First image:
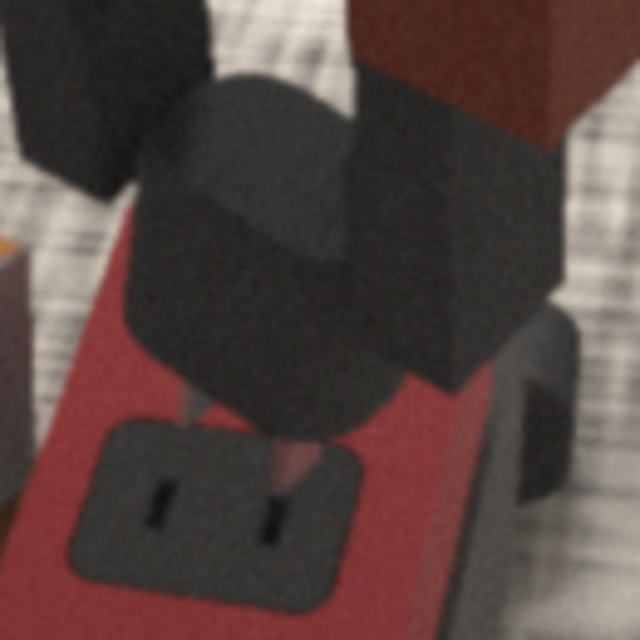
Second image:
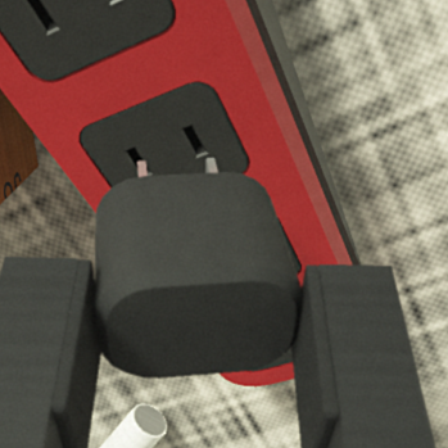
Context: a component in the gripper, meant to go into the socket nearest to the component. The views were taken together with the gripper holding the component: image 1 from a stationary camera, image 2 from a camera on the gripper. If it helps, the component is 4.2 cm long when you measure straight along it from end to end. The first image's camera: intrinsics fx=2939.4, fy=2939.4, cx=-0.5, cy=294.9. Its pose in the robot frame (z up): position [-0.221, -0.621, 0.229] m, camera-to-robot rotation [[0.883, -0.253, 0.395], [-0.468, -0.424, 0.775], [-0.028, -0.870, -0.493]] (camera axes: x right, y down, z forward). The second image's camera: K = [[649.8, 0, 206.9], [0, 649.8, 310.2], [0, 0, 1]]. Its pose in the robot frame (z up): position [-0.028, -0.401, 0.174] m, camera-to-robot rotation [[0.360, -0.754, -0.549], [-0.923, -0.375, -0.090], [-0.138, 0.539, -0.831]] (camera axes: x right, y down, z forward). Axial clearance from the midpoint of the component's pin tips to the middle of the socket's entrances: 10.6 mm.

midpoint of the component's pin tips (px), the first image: (246, 443)
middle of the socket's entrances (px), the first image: (216, 512)
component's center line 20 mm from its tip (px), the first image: (267, 318)
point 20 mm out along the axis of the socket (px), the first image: (203, 393)
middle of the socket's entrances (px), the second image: (165, 152)
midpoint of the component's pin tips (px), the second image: (176, 173)
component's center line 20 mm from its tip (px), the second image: (186, 238)
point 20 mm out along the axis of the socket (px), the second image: (160, 219)
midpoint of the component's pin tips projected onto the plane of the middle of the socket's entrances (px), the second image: (178, 139)
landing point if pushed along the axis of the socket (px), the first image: (252, 505)
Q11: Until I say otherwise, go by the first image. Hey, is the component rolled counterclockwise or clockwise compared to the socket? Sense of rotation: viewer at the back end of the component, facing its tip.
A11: clockwise
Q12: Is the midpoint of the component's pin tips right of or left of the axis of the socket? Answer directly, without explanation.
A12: right
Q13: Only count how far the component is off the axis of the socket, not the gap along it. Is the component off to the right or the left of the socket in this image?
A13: The right
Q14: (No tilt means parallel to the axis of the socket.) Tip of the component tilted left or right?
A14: Left
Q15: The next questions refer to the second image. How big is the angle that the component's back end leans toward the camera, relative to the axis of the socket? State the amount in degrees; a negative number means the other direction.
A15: 7
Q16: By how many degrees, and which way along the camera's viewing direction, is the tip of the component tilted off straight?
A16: 7° away from the camera
